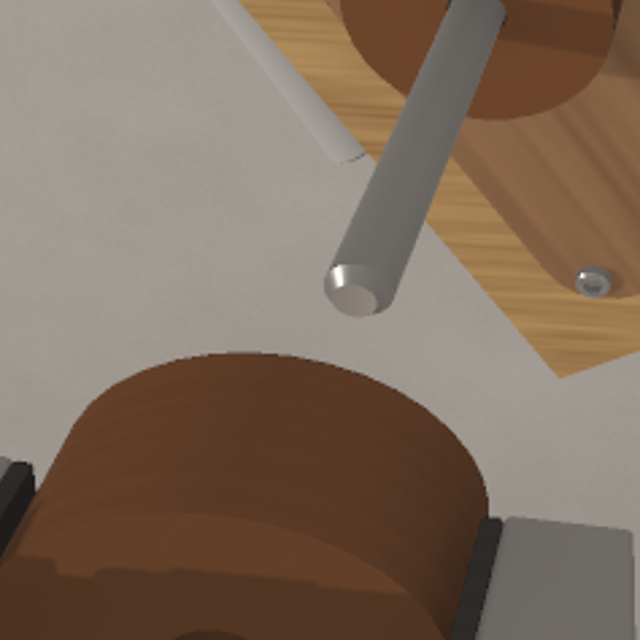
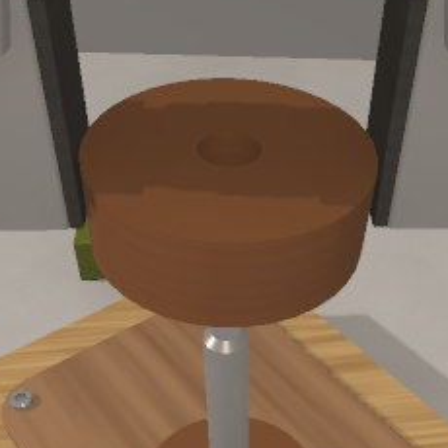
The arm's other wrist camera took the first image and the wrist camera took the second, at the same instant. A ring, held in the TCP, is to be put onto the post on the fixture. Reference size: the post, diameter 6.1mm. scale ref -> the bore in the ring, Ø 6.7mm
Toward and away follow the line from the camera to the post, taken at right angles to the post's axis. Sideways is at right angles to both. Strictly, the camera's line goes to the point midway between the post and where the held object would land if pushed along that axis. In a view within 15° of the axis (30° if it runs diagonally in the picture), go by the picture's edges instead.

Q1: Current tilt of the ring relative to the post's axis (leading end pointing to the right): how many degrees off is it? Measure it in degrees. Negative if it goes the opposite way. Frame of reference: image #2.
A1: -2
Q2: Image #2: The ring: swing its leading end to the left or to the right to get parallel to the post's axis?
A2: right
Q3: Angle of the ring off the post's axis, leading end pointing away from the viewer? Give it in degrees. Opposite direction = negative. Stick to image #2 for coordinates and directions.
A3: 1
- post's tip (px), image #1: (354, 300)
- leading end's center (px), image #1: (280, 492)
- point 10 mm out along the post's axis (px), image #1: (307, 409)
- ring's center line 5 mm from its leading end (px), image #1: (253, 564)
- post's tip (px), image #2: (225, 330)
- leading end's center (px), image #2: (226, 233)
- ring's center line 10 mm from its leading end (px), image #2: (229, 157)
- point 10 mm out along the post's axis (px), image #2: (224, 272)
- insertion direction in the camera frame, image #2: [0.01, 0.70, 0.71]
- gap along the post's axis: 16.2 mm
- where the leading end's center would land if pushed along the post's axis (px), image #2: (229, 332)
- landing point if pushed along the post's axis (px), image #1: (359, 305)
